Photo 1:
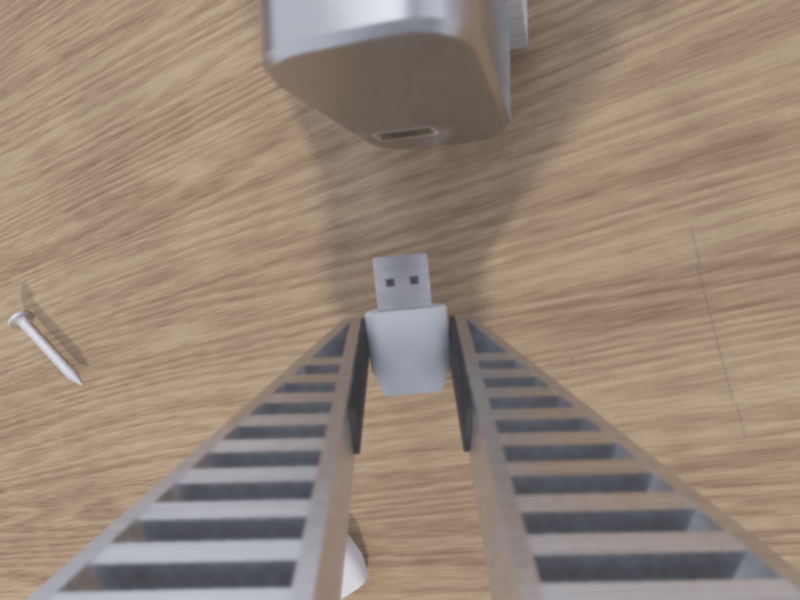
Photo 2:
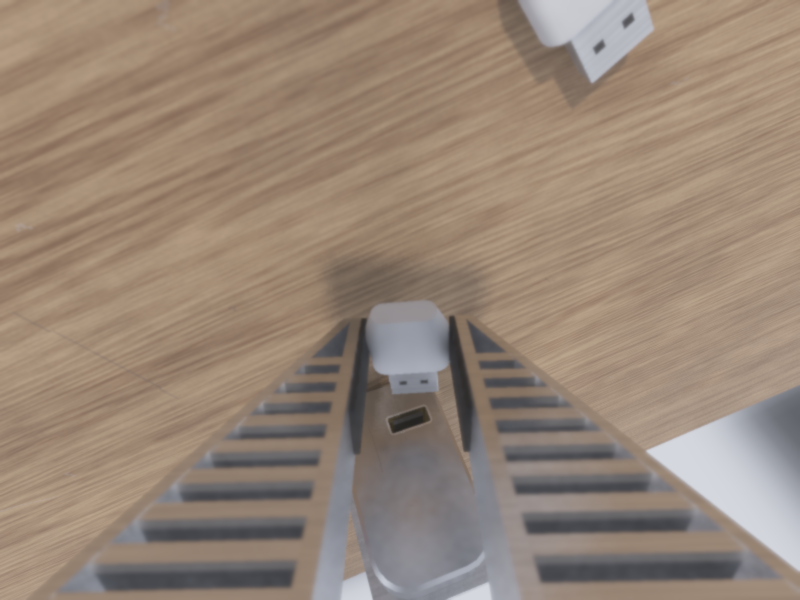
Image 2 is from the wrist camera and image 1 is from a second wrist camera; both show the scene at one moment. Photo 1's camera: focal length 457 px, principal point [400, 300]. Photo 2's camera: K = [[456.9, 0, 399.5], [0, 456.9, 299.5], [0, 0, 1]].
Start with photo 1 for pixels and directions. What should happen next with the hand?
Swing the gripped connector's back end 4.3° to the left and 3.1° toward the viewer, pivoting on its tip. Twist it 17.9° anticlockwise, as seen from its back end. Shift the gripped connector 2 mm to the right and 2 mm away from the viewer. Then push it straight in.
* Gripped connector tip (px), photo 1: [399, 255]
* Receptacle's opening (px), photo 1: [405, 133]
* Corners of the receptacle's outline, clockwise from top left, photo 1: [374, 134], [429, 127], [435, 133], [382, 140]
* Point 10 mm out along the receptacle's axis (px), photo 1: [406, 179]
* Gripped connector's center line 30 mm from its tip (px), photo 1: [413, 384]
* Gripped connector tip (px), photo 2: [415, 385]
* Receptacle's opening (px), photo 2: [408, 419]
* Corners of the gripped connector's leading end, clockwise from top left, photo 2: [392, 379], [437, 376], [438, 391], [392, 394]
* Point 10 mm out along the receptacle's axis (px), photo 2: [408, 406]
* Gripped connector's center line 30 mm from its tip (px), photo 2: [404, 316]
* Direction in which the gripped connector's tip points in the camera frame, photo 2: [0.10, 0.64, 0.76]
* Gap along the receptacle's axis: 27 mm
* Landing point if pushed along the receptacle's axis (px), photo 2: [415, 424]
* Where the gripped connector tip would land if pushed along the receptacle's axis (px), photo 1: [396, 132]

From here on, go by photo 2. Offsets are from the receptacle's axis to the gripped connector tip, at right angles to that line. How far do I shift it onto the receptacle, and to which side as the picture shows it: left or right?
2 mm to the left

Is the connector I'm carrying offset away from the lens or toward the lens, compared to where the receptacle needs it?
It's offset toward the lens.
